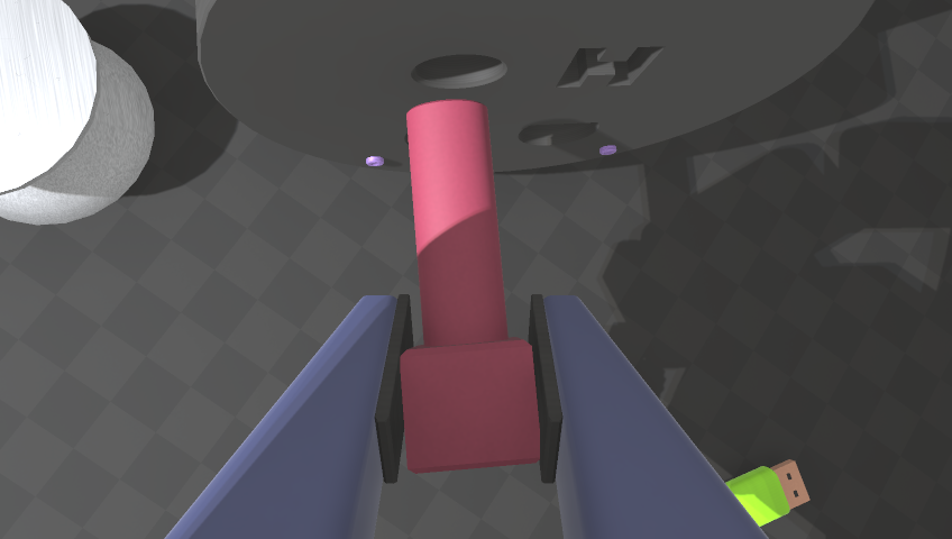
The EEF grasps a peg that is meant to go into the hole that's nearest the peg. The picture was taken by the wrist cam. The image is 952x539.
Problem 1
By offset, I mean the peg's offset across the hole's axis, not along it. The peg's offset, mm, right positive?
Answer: -2.8 mm
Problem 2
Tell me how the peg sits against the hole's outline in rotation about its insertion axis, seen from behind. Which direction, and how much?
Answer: Counterclockwise, 7.1 degrees
